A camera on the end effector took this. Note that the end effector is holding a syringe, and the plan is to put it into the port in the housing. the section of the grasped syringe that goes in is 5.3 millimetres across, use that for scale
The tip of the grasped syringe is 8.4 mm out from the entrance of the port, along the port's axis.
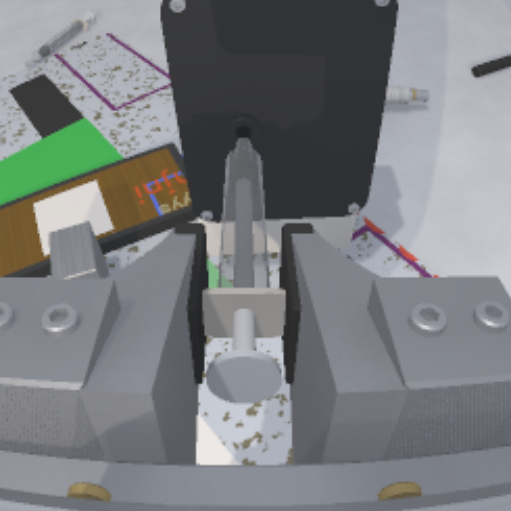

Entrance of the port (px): (243, 132)
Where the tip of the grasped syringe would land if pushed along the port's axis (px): (243, 127)
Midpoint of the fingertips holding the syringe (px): (243, 261)
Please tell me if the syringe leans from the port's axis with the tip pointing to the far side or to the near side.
Far side
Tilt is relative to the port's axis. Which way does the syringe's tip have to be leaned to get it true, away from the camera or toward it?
Toward
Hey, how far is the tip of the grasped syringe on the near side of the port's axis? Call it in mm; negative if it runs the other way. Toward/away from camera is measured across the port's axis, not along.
2
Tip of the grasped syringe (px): (243, 143)
